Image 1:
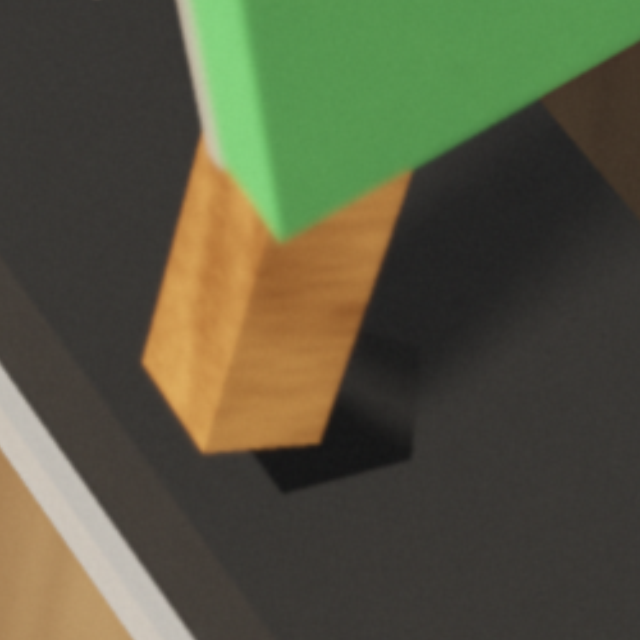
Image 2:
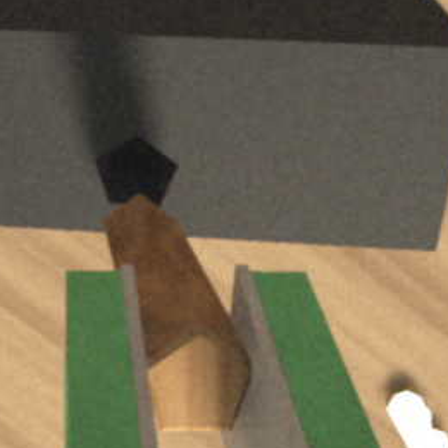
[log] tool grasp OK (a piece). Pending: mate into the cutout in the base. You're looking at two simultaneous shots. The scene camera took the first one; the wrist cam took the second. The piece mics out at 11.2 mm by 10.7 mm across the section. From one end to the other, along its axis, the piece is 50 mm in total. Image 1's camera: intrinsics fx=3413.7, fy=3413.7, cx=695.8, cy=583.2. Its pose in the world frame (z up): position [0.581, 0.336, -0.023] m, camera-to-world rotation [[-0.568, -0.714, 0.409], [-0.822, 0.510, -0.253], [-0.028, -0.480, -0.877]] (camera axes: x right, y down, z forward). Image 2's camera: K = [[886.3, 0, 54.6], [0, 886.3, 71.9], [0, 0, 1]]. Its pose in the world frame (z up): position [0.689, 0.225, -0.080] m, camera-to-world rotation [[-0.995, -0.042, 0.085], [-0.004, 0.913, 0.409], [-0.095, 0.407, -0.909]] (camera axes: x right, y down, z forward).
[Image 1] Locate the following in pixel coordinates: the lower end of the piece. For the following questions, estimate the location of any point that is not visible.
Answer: (241, 386)
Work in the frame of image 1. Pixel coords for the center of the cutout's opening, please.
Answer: (325, 402)
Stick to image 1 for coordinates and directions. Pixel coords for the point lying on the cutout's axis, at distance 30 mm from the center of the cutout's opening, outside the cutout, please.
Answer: (257, 109)
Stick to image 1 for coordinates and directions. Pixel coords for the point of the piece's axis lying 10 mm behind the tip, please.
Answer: (271, 285)
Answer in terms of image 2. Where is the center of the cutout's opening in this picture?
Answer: (135, 174)
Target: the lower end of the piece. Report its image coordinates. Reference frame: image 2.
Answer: (138, 230)
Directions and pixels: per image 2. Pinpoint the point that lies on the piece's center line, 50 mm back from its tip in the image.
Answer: (198, 385)
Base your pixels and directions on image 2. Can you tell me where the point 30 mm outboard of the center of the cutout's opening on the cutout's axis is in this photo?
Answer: (133, 296)
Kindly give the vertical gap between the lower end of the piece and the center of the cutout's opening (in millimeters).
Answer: 7.6 mm
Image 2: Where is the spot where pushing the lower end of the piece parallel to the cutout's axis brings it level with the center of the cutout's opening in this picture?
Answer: (138, 203)
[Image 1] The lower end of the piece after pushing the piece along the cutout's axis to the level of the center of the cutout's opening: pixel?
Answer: (259, 452)
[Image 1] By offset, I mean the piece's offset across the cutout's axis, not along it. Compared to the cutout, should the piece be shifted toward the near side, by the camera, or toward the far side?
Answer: Toward the far side, 2.4 mm.
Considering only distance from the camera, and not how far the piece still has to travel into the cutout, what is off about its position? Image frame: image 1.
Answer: It is too close to the camera
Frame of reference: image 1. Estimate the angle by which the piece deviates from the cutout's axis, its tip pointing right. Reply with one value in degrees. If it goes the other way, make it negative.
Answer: -19
